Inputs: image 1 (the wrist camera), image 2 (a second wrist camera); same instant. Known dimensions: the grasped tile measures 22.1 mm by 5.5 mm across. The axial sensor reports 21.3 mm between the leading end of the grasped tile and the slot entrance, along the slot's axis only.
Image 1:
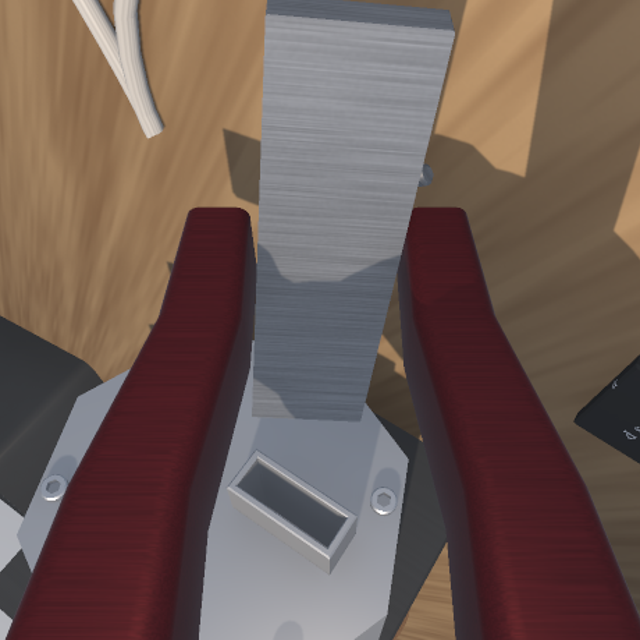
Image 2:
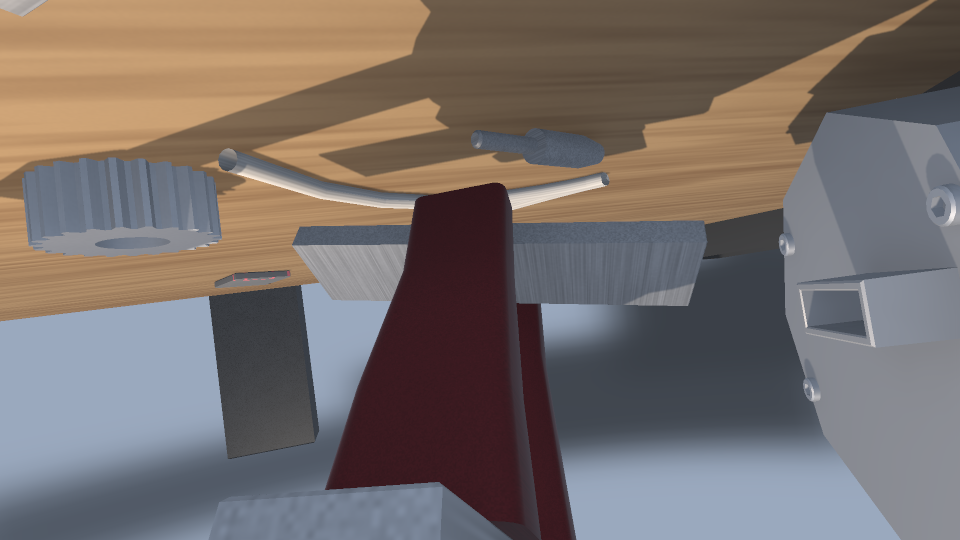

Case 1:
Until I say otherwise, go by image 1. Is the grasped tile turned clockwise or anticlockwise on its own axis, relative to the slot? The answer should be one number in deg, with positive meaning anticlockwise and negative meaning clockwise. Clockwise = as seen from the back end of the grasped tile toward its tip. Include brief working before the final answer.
Across its tip, its midline runs from (252, 405) to (359, 411)
Matched to the slot, that would run from (263, 381) to (351, 436)
So it's rolled about 34° anticlockwise
Answer: 34

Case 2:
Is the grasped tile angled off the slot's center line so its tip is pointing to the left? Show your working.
Tip at (306, 408)
50 mm back along its center line: (330, 231)
If it were straight, that would be at (298, 261)
The difference has a component of 35.7 px to the right
At about 6.6 px/mm, that's 35.7 / 6.6 = 5.4 mm
Its back end leans asin(5.4 / 50) = 6° that way, so its tip points to the left
Answer: yes

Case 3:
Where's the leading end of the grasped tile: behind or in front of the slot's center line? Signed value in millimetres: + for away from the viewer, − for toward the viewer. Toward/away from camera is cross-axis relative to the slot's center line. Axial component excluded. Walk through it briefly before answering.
Image 1: tip at (306, 408), slot at (291, 501)
Image 2: tip at (695, 266), slot at (828, 310)
Let g be the gap along the axis, d the offset away from image 1's camera, and s the offset to the right in image 1
s ≈ 4.9 mm
In image 1 it looks 17.5 mm out along the axis: 0.32 g + 0.95 d - 0.04 s = 17.5
In image 2 it looks 20.8 mm out along the axis: 0.93 g + 0.2 d - 0.3 s = 20.8
Solving: g = 21.5 mm, d = 11.4 mm
Answer: 11.4

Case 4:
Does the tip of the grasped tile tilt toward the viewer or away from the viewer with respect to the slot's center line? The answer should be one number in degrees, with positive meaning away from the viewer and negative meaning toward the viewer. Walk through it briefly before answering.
Tip at (306, 408)
50 mm back along its center line: (330, 231)
If it were straight, that would be at (298, 261)
The difference has a component of 29.7 px away from the viewer
At about 5.2 px/mm, that's 29.7 / 5.2 = 5.7 mm
Its back end leans asin(5.7 / 50) = 7° that way, so its tip points toward the viewer
Answer: -7

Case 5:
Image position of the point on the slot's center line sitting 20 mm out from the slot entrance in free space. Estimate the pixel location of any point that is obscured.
(287, 467)

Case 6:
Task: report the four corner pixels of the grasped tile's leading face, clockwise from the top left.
(253, 394), (359, 399), (360, 422), (251, 417)

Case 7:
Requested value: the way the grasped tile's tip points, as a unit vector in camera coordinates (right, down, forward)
[-0.10, 0.68, 0.73]

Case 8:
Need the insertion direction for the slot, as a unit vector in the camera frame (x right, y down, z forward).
[0.00, 0.58, 0.81]

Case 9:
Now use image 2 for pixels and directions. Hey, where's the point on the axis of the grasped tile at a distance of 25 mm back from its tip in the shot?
(572, 265)

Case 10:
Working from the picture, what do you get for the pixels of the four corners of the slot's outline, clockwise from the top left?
(799, 290), (857, 290), (865, 336), (806, 326)

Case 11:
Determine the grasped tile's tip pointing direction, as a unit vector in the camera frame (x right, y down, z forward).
[0.98, 0.01, -0.20]

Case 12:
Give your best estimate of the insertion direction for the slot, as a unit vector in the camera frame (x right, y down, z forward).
[0.97, -0.15, -0.21]

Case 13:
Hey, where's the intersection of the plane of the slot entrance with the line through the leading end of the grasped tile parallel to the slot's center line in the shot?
(809, 249)

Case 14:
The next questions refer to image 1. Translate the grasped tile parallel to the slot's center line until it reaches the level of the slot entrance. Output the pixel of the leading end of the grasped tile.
(308, 448)
